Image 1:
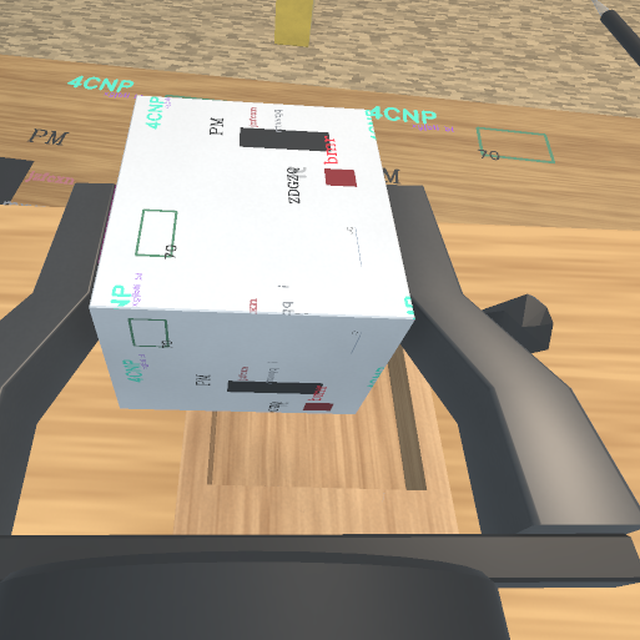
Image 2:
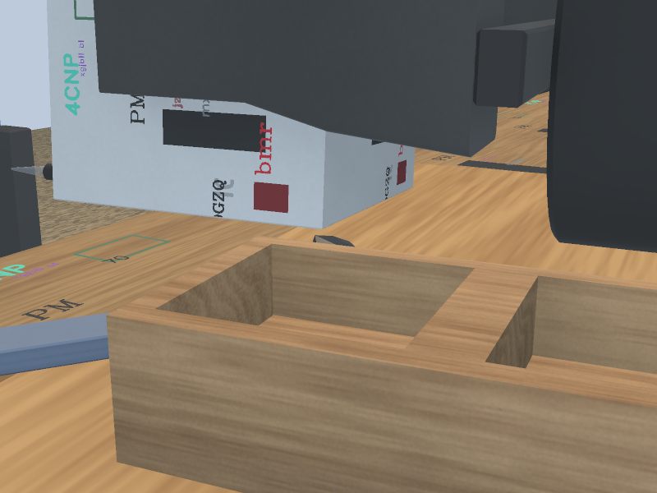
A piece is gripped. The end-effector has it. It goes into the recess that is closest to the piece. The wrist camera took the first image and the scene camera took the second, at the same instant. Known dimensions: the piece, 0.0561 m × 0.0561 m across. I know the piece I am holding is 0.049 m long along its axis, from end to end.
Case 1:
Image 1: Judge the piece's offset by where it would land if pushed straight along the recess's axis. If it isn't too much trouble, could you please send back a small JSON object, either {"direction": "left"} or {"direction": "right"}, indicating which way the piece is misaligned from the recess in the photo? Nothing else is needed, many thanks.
{"direction": "left"}
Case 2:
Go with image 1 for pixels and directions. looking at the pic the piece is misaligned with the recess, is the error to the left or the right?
to the left
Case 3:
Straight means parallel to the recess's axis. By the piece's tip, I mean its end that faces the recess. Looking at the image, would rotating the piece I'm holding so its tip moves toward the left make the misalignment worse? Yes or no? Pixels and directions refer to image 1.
Yes
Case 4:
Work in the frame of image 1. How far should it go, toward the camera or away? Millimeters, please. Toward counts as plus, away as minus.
+6.8 mm
